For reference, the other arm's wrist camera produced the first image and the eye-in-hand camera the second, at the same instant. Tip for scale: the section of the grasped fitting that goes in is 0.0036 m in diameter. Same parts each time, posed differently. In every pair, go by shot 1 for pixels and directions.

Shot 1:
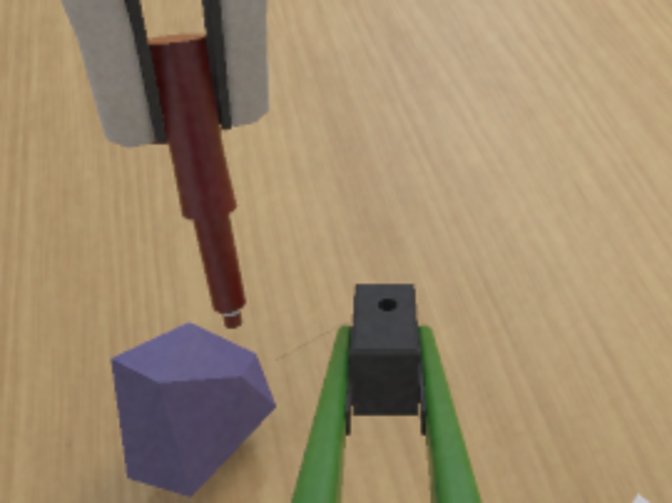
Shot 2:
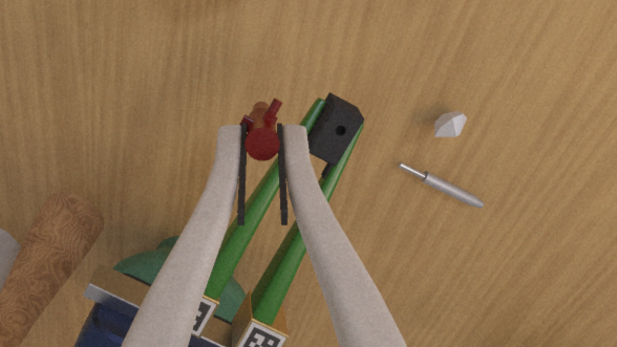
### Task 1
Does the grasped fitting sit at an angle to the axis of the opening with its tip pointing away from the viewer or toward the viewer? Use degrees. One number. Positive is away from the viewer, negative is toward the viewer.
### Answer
-5

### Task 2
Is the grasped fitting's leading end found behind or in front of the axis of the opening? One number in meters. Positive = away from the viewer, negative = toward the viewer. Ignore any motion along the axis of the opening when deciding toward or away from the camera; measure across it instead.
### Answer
-0.001

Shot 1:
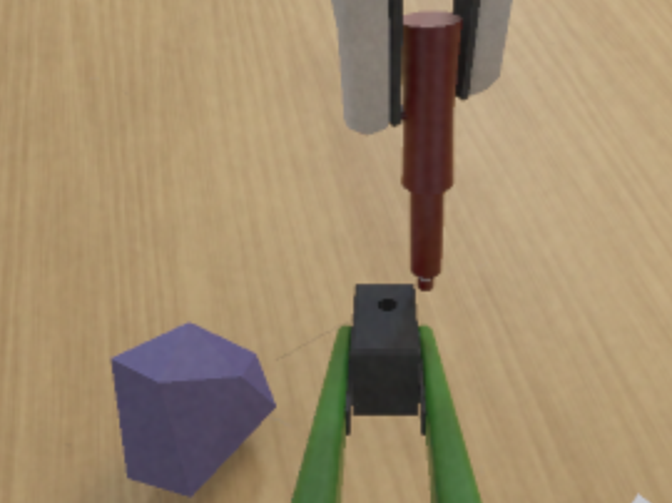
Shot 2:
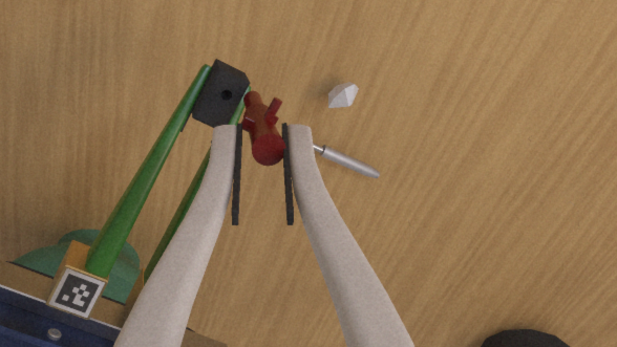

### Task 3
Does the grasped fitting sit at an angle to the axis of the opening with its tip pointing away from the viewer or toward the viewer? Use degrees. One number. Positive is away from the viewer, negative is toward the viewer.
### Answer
2

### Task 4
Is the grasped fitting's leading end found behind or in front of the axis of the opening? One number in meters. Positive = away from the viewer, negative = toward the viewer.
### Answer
0.005

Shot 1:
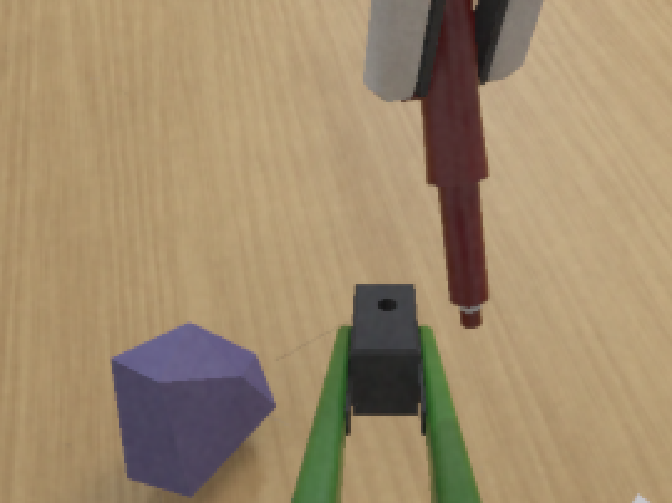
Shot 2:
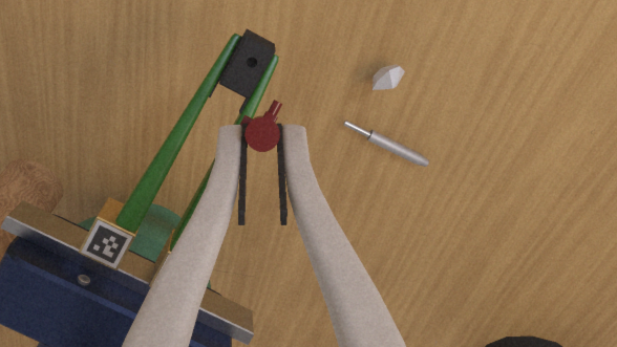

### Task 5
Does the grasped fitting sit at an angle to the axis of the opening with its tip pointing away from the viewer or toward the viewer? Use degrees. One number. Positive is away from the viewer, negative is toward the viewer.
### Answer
-14

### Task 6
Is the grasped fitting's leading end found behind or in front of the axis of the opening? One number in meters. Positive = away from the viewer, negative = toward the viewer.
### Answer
-0.017

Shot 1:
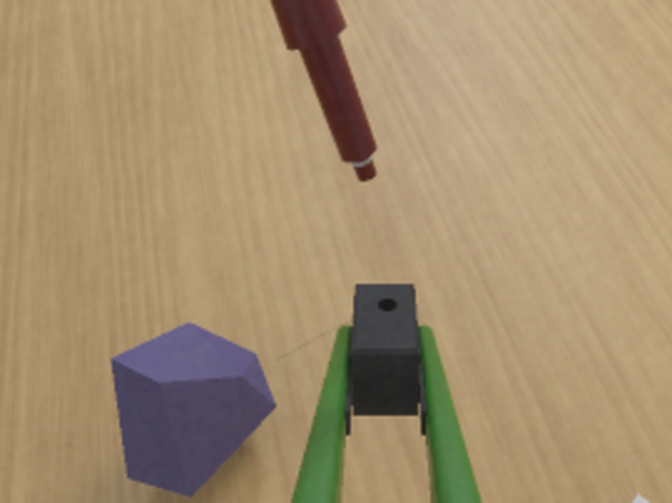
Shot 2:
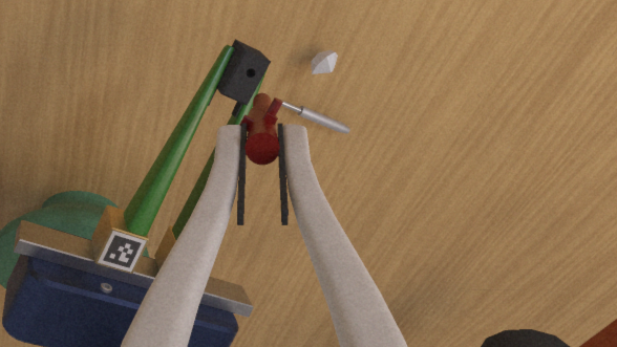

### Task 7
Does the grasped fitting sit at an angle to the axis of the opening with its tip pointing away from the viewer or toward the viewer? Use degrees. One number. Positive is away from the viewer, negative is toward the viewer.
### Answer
3

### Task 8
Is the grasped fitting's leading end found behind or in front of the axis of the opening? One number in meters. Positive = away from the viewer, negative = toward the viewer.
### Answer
-0.002

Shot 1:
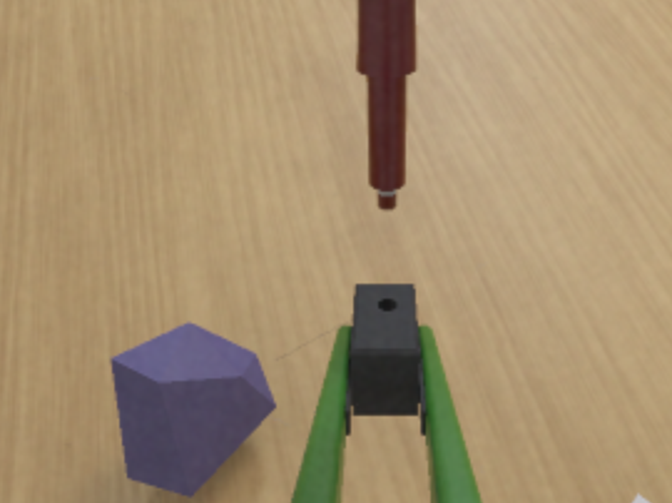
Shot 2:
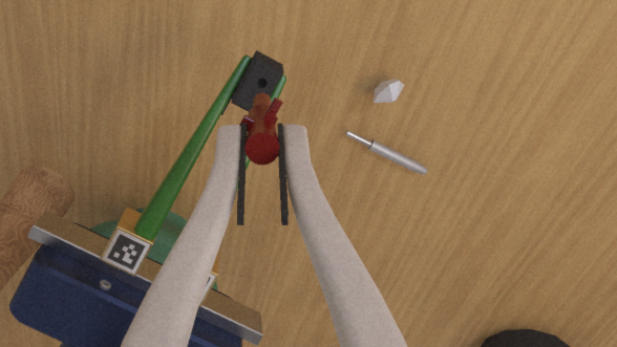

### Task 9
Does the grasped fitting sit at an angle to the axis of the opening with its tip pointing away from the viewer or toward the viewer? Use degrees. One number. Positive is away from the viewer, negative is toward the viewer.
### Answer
0

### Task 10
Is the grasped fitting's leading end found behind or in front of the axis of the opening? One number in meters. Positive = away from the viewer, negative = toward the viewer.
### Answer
0.000

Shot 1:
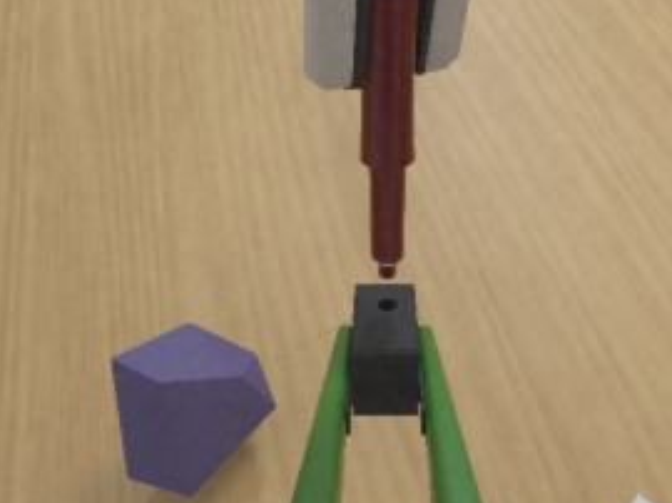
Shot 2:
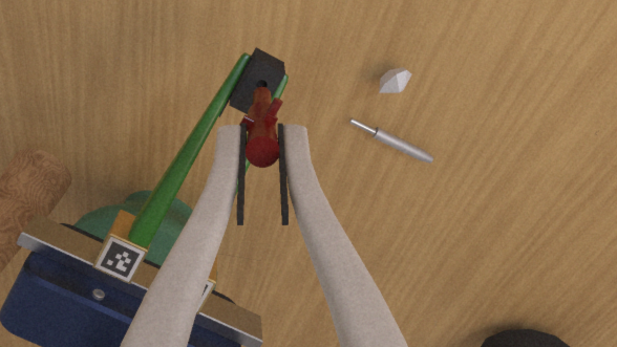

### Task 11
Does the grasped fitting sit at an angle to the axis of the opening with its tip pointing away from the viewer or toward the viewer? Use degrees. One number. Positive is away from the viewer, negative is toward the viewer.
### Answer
0

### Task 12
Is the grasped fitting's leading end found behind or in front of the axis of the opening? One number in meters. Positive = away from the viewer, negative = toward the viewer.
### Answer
0.000
